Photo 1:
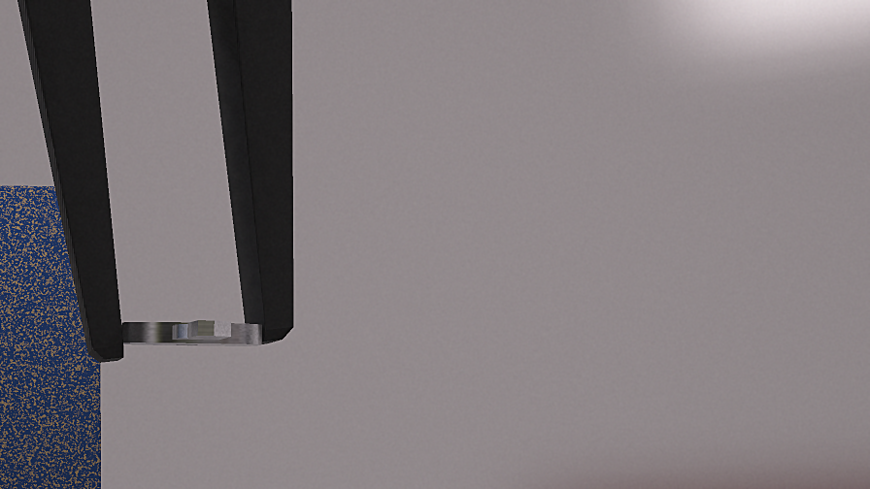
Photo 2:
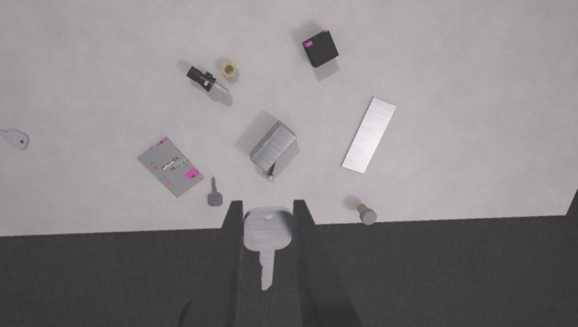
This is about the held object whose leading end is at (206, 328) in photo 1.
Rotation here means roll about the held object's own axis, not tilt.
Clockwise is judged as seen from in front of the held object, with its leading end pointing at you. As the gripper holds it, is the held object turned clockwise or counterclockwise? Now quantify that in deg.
7.3° clockwise
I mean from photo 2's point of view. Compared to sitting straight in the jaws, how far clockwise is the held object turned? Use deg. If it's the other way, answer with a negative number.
-7.3
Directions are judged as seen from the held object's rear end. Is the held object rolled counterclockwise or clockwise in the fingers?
counterclockwise
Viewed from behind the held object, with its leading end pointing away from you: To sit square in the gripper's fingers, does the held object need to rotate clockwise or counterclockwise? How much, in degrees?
7.3° clockwise
